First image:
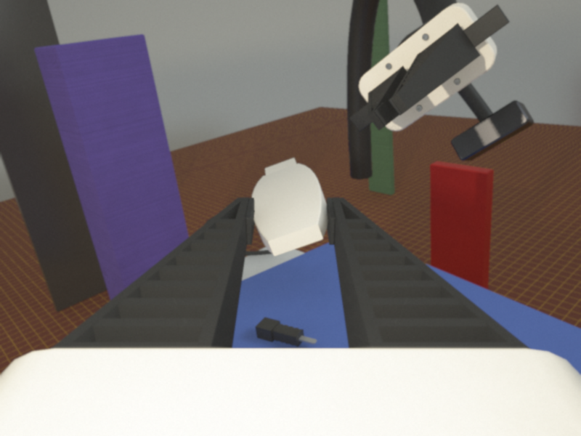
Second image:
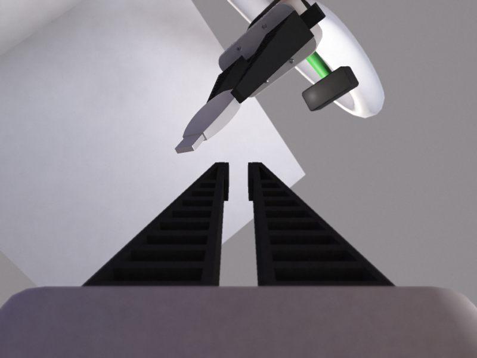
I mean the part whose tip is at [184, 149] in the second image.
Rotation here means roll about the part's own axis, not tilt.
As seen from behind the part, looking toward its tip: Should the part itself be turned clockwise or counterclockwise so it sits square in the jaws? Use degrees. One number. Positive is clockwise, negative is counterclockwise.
19

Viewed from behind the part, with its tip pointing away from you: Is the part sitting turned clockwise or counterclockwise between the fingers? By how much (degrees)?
Counterclockwise, 19 degrees

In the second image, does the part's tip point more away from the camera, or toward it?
Toward

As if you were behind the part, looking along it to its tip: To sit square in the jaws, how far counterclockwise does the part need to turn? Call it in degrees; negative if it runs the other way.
-19

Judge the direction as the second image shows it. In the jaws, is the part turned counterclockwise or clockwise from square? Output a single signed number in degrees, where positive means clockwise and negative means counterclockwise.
19
